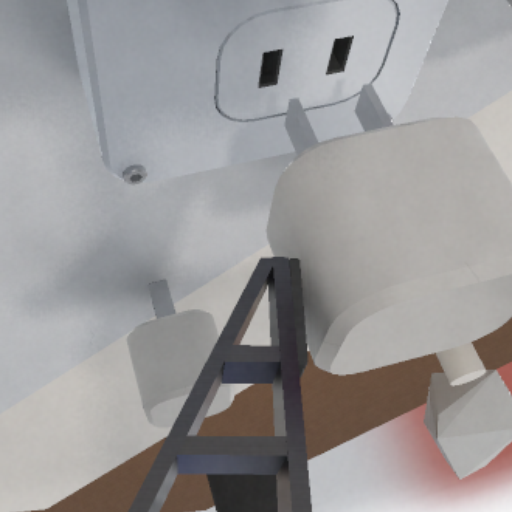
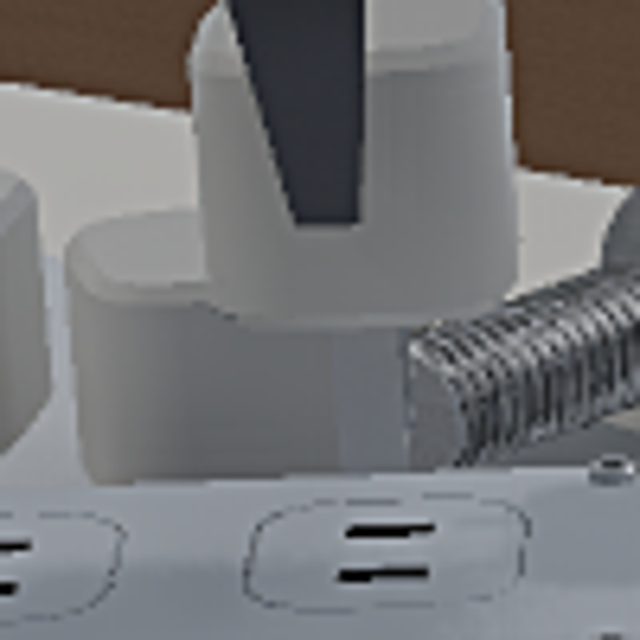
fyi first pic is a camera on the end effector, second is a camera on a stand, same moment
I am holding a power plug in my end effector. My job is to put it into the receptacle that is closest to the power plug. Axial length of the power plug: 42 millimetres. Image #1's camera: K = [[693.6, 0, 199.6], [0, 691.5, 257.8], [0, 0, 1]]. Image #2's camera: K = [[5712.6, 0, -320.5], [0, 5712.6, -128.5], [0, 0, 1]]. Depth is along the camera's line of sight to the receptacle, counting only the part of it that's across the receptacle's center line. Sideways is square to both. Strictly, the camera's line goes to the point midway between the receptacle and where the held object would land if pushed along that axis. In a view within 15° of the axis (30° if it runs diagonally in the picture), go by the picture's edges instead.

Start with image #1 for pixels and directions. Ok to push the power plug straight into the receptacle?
Yes. It's lined up and straight, so guide it straight in.

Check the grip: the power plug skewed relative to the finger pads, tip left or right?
left
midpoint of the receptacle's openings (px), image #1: (305, 62)
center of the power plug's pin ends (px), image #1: (326, 103)
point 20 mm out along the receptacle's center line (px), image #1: (348, 151)
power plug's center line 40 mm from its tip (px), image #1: (427, 314)
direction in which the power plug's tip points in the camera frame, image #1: [-0.27, -0.84, 0.47]
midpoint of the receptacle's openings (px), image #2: (386, 552)
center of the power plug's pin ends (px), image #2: (379, 452)
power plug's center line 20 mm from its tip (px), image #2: (363, 246)
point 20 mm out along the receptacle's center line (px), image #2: (370, 346)
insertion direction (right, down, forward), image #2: [0.10, 0.98, 0.19]
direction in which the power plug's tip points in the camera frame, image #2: [0.10, 0.98, 0.19]
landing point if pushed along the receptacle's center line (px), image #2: (386, 551)
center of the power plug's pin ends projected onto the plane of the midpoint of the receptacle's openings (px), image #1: (306, 62)
